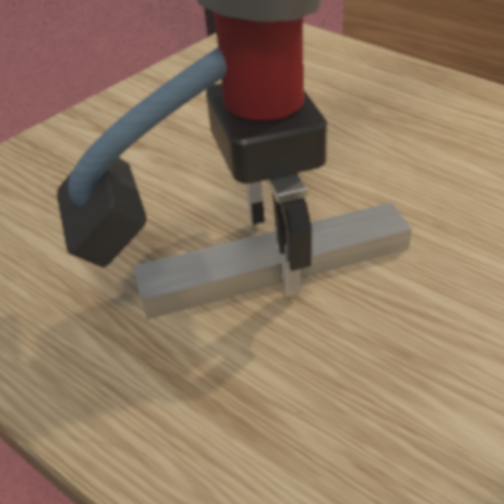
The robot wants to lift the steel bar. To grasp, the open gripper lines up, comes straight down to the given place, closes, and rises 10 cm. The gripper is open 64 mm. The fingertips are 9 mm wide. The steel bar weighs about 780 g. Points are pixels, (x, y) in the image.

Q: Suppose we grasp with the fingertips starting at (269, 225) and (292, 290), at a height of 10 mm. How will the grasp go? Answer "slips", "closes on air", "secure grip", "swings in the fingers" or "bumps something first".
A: secure grip
